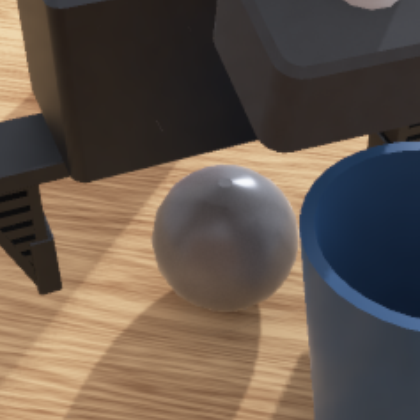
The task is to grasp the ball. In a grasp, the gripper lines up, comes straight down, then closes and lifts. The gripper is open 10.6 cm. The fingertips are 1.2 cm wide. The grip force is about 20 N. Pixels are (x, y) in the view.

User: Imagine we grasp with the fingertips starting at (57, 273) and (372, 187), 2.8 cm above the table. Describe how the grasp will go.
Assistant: It's held firmly, and lifts cleanly.
